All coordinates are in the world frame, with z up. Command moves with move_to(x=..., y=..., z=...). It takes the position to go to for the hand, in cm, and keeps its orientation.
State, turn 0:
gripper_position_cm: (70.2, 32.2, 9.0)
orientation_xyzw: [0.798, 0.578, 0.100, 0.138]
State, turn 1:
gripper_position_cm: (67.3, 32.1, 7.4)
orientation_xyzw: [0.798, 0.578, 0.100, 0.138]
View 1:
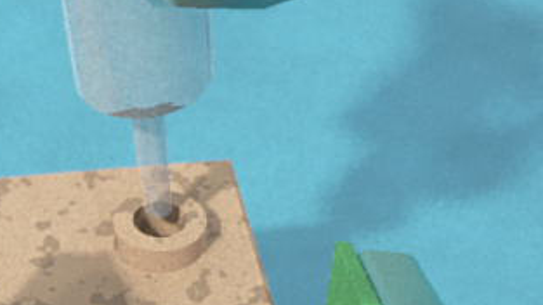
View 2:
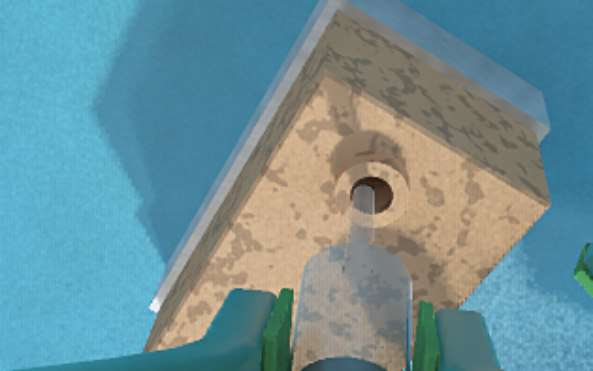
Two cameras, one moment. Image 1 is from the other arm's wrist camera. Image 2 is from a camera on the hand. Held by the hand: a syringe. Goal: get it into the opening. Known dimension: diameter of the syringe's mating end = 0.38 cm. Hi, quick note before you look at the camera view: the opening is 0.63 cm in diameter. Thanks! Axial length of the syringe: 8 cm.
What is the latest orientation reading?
[0.798, 0.578, 0.100, 0.138]

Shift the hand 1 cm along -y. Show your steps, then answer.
Now at (67.3, 32.1, 7.4)
Move by (0.0, -1.0, 0.0)
x: 67.3 + 0.0 = 67.3
y: 32.1 - 1.0 = 31.1
z: 7.4 + 0.0 = 7.4
Answer: move_to(x=67.3, y=31.1, z=7.4)

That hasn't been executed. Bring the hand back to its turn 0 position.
move_to(x=70.2, y=32.2, z=9.0)

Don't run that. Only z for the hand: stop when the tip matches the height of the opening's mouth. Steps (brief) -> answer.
Now at (67.3, 32.1, 7.4)
Move by (0.0, 0.0, -0.1)
x: 67.3 + 0.0 = 67.3
y: 32.1 + 0.0 = 32.1
z: 7.4 - 0.1 = 7.3
Answer: move_to(x=67.3, y=32.1, z=7.3)
